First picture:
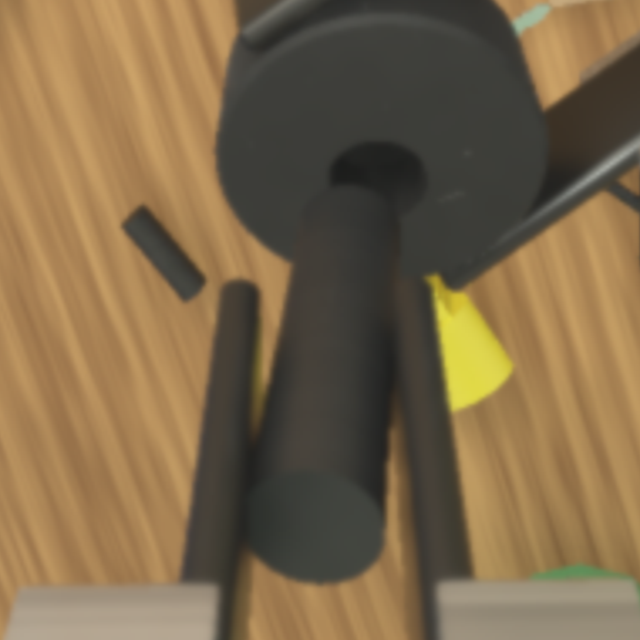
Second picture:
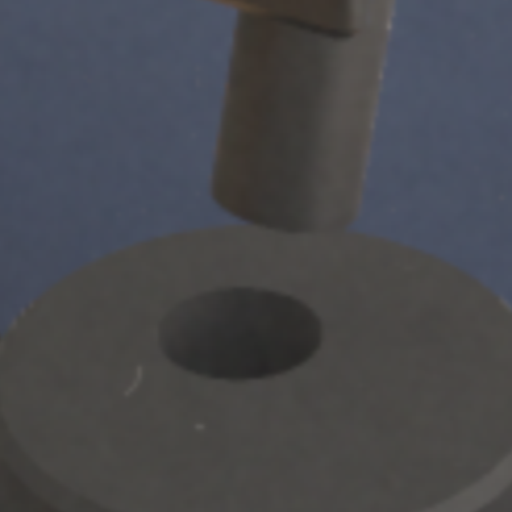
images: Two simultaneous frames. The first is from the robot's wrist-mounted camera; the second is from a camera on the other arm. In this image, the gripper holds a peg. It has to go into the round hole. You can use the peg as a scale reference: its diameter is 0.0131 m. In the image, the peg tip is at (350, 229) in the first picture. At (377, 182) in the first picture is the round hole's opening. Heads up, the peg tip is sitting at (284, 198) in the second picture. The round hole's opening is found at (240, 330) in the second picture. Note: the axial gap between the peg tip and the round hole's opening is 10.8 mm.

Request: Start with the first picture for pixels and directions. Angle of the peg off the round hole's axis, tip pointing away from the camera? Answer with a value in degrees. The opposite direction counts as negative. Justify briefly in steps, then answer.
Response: If it were straight, the peg would be seen about 43° from end-on
It's seen about 37° from end-on
Its rear end leans 43 - 37 = 6° towards the camera, so its tip points away from the camera
Final answer: 6
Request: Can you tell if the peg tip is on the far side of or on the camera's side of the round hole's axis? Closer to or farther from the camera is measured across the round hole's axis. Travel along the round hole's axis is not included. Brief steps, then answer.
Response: The first picture: tip at (350, 229), round hole at (377, 182)
The second picture: tip at (284, 198), round hole at (240, 330)
Let g be the gap along the axis, d the offset away from the first picture's camera, and s the offset to the right in the first picture
s ≈ -3.9 mm
In the first picture it looks 5.5 mm out along the axis: 0.66 g + 0.75 d + 0.02 s = 5.5
In the second picture it looks 3.8 mm across the axis (right is positive): -0.84 d - 0.54 s = 3.8
Solving: g = 10.7 mm, d = -2.0 mm
Final answer: Camera's side
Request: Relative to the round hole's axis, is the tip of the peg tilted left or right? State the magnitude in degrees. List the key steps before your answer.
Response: Tip at (350, 229)
30 mm back along its center line: (325, 424)
If it were straight, that would be at (357, 449)
The difference has a component of 29.9 px left
At about 9.96 px/mm, that's 29.9 / 9.96 = 3.0 mm
Its rear end leans asin(3.0 / 30) = 6° that way, so its tip points right
Final answer: Right, 6°
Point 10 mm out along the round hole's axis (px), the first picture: (380, 235)
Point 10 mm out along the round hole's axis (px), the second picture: (240, 219)
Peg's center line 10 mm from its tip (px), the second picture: (302, 86)
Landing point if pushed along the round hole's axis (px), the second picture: (283, 316)
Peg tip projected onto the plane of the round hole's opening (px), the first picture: (348, 172)
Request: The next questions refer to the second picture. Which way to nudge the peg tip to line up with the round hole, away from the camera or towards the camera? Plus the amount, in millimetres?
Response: Towards, 2.3 mm
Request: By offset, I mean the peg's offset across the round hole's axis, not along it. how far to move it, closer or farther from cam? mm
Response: closer, 2.3 mm
